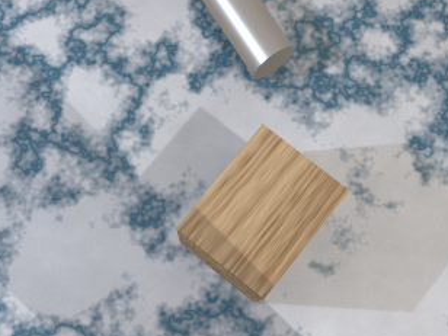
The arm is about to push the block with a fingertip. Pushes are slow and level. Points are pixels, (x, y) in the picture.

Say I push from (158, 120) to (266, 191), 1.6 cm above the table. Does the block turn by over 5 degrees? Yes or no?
Yes
